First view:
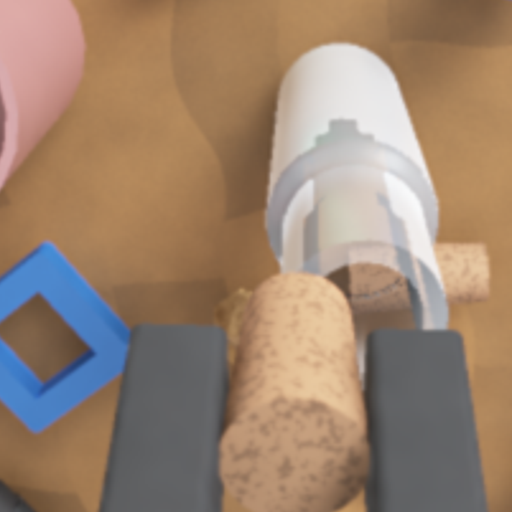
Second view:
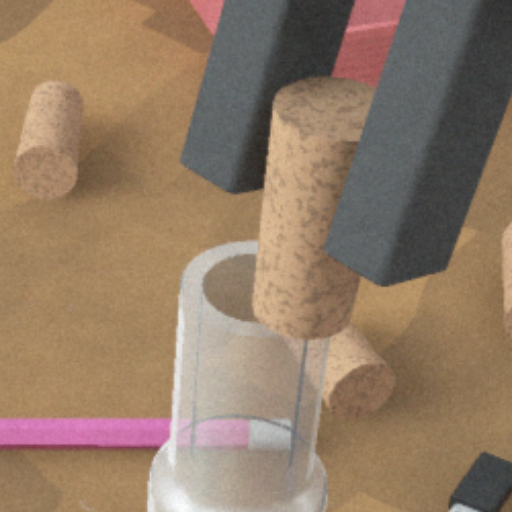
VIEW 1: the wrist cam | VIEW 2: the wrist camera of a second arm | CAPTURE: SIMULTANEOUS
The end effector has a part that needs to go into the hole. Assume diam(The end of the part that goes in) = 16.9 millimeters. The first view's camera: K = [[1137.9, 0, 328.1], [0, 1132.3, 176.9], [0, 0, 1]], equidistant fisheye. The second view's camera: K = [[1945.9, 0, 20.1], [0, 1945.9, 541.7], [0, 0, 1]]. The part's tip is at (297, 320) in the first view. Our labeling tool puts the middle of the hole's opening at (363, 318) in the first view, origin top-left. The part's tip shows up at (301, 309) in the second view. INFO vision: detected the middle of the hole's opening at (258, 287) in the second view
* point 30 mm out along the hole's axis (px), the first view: (375, 420)
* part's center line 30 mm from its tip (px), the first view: (294, 435)
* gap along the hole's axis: 2 mm
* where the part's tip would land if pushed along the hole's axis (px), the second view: (300, 317)
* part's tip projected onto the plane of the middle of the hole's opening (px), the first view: (297, 315)
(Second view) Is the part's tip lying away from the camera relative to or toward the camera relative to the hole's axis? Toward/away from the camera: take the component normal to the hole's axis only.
toward
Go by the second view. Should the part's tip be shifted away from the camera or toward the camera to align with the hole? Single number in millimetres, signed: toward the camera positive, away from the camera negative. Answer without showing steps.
-7
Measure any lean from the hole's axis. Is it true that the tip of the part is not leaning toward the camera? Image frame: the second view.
No
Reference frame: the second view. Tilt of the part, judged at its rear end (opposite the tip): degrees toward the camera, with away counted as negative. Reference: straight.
-3°
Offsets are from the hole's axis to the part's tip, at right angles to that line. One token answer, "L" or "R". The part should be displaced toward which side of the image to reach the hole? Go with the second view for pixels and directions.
L
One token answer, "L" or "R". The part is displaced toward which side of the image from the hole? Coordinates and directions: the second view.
R
